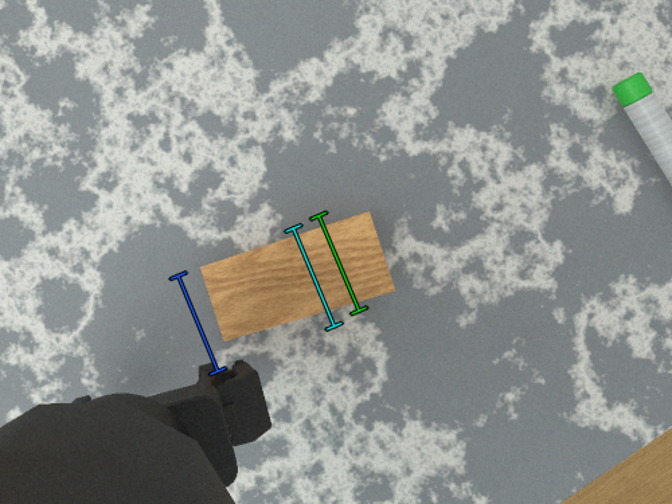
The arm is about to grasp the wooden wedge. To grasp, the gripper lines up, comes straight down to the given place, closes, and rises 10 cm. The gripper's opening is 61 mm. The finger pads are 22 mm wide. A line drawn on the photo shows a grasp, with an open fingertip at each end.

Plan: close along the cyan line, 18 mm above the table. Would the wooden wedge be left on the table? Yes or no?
No
